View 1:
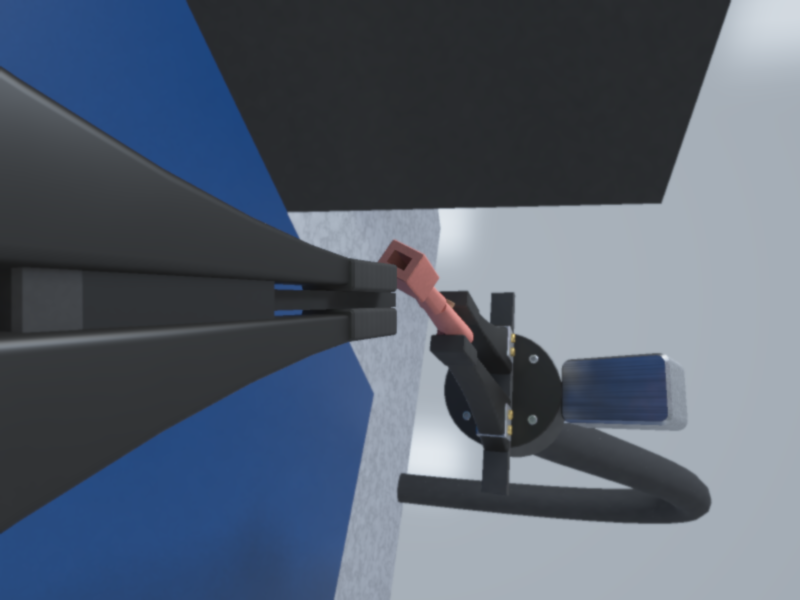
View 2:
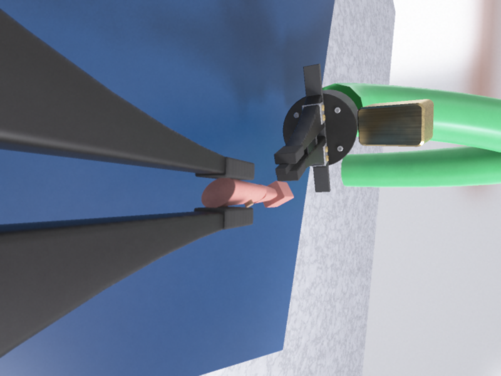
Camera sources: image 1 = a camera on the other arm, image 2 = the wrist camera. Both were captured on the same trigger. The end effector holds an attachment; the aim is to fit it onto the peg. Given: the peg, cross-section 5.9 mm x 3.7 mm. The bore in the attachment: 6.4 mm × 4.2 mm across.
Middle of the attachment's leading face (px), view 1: (399, 260)
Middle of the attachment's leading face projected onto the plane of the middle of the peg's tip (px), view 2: (284, 190)
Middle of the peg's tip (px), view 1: (385, 299)
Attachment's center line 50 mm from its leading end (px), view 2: (237, 193)
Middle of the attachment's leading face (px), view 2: (281, 194)
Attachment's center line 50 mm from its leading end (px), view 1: (446, 320)
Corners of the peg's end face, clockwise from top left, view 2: (275, 168), (285, 168), (286, 174), (276, 175)
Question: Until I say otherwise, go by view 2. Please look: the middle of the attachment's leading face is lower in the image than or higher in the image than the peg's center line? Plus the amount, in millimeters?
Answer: Lower, 10.7 mm
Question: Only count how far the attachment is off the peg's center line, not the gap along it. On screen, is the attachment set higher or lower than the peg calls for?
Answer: lower
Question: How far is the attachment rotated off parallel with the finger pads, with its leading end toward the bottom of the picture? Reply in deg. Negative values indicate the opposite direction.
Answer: 0
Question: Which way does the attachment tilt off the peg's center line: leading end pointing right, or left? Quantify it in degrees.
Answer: Right, 7°
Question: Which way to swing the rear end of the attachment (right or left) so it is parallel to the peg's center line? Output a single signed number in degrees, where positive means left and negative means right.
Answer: -7
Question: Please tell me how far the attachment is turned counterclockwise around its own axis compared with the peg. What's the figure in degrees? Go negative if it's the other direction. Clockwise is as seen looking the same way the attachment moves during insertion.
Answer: 27
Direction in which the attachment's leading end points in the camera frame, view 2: [0.44, 0.03, 0.90]
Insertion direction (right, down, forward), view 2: [0.35, -0.34, 0.87]
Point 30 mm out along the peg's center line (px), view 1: (428, 299)
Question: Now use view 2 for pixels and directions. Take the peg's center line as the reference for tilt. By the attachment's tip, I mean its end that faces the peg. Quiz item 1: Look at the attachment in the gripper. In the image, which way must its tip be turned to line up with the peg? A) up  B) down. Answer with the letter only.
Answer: A
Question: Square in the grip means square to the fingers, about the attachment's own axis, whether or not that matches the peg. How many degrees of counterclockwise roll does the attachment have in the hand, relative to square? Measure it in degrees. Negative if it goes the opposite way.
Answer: 29
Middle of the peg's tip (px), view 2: (280, 171)
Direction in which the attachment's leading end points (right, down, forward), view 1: [-0.34, -0.37, -0.86]
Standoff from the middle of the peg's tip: 6.5 mm
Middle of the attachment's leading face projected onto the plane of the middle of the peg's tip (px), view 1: (388, 258)
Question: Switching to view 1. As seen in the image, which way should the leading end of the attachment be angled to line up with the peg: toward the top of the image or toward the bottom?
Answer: bottom
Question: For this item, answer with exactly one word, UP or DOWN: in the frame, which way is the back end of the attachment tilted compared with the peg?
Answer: DOWN
